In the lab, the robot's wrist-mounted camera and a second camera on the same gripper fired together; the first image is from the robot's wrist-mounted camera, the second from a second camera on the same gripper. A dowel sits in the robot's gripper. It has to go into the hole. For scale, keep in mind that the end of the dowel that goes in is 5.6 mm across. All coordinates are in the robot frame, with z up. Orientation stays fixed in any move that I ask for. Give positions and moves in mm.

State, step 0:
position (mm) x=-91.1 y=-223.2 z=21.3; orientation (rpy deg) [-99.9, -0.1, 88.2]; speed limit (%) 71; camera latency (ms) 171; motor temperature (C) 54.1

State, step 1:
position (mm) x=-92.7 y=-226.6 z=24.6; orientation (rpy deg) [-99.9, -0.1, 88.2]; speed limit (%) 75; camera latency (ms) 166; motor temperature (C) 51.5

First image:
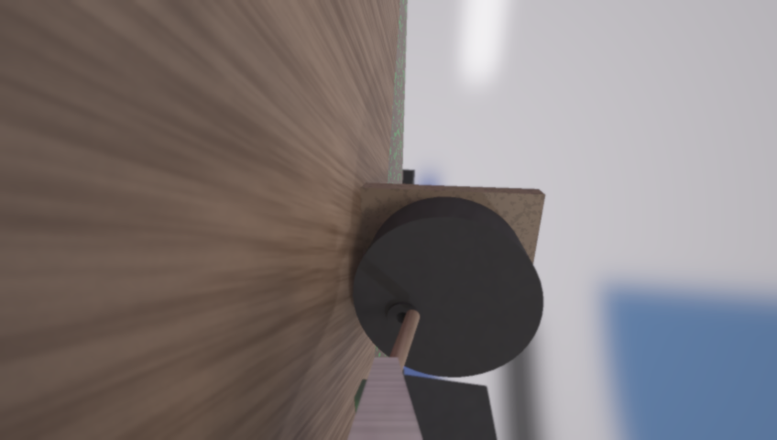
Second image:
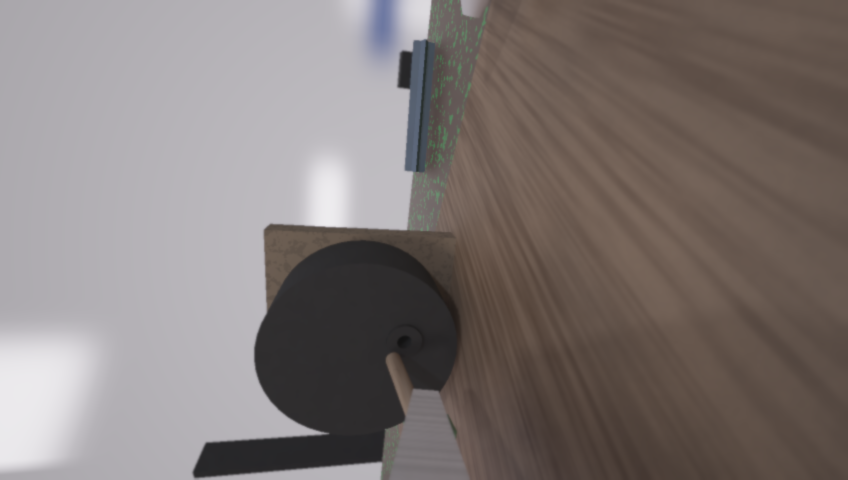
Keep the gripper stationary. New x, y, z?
x=-92.7 y=-226.6 z=24.6

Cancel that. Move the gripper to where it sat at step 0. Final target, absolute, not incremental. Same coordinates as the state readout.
x=-91.1 y=-223.2 z=21.3

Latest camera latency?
166 ms
